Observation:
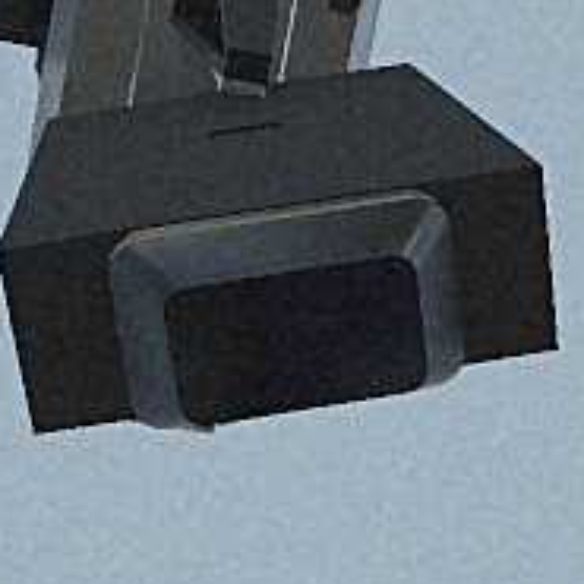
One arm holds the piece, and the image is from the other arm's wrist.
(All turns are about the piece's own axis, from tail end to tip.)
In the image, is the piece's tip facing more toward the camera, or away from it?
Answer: toward
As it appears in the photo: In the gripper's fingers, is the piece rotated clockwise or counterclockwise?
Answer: counterclockwise
